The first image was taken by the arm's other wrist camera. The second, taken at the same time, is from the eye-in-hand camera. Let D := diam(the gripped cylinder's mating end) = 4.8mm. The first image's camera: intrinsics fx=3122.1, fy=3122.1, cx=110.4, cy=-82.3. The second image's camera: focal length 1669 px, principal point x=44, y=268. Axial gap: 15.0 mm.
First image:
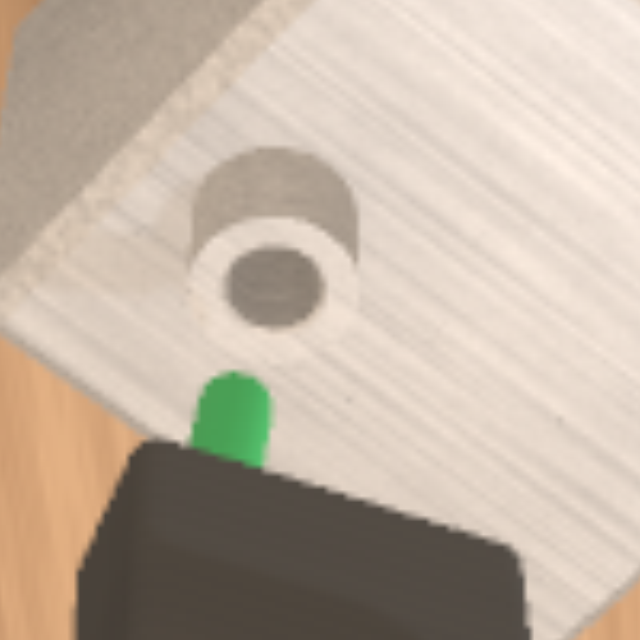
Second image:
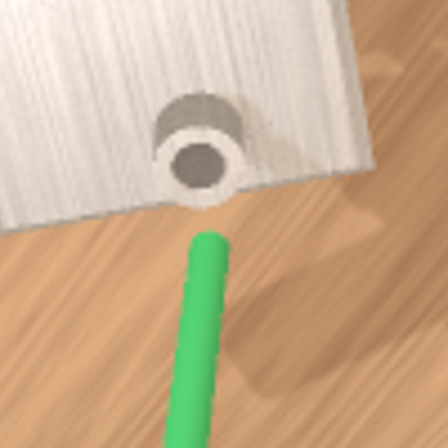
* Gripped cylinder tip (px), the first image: x=235, y=406
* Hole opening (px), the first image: x=273, y=291
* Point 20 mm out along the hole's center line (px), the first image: x=272, y=462
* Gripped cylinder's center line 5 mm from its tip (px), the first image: x=229, y=435
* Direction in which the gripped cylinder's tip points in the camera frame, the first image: [0.12, -0.22, 0.97]
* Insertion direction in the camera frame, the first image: [0.05, -0.43, 0.90]
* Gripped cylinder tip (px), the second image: x=210, y=244
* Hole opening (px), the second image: x=198, y=167
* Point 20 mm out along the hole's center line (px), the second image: x=199, y=251
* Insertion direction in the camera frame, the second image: [0.08, -0.54, 0.84]
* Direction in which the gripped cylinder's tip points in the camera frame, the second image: [0.15, -0.70, 0.70]
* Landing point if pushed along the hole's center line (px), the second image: x=209, y=182
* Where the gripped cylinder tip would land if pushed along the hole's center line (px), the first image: x=239, y=280
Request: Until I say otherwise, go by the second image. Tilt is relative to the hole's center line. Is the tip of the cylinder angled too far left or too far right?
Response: Too far right
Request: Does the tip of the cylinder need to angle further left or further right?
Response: Further left
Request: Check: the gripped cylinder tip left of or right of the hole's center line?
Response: Right
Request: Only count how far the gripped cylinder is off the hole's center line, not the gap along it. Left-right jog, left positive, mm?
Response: 1.3 mm
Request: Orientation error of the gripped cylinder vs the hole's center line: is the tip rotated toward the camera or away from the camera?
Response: Toward
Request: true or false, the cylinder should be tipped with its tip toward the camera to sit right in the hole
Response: false
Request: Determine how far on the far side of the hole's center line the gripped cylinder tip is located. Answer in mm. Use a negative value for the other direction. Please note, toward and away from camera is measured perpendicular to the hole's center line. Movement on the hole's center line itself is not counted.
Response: 2.1
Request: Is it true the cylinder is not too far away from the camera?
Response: No
